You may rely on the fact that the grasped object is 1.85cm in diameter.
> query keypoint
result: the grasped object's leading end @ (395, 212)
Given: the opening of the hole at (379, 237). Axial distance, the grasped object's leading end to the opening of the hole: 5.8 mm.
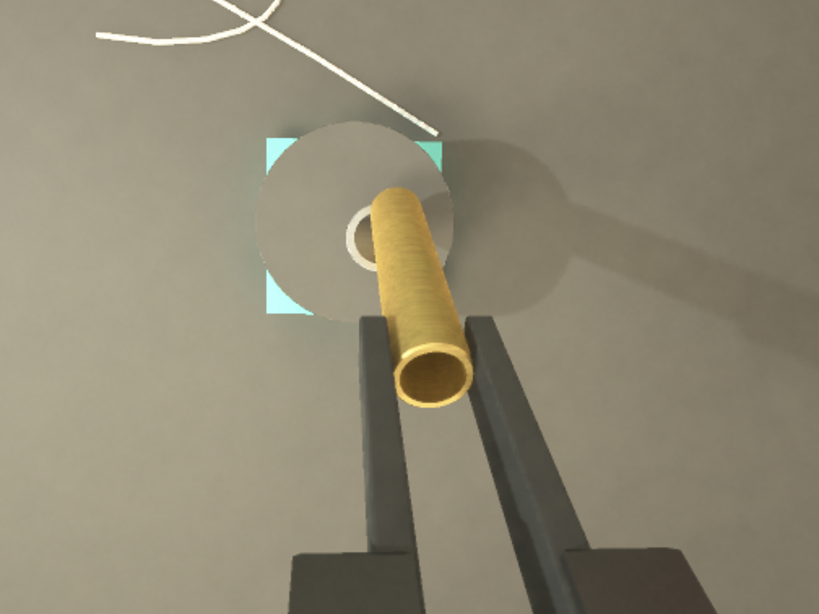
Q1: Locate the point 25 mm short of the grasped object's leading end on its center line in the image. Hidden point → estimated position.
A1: (402, 243)

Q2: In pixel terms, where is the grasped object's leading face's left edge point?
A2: (370, 212)

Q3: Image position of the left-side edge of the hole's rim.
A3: (354, 237)

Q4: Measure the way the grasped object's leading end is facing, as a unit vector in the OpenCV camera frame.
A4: [-0.03, -0.56, 0.83]

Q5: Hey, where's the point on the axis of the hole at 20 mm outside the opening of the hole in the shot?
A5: (383, 235)

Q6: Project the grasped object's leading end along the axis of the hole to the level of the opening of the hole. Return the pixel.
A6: (394, 213)

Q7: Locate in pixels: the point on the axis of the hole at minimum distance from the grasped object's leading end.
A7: (380, 237)

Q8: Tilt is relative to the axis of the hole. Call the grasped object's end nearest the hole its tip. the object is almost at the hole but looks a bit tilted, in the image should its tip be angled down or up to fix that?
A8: its tip should be angled down.

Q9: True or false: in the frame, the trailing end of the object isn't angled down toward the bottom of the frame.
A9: False

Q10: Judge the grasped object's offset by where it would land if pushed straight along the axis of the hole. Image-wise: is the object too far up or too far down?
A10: Too far up

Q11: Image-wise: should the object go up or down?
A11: Down

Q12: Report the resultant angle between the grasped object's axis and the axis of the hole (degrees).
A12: 27.7
